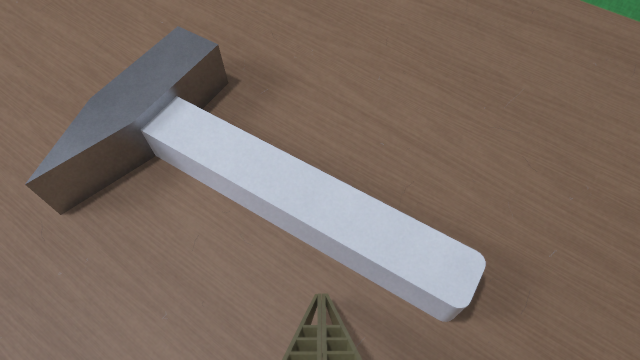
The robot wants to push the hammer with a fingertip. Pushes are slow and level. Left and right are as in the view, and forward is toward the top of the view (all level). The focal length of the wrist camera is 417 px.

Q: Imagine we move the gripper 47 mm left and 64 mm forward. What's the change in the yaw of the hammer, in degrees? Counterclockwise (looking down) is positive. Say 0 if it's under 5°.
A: 9

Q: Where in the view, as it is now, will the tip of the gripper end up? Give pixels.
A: (229, 172)

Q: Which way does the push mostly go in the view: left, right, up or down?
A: up

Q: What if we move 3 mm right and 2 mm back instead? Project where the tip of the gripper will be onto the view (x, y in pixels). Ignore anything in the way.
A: (329, 302)
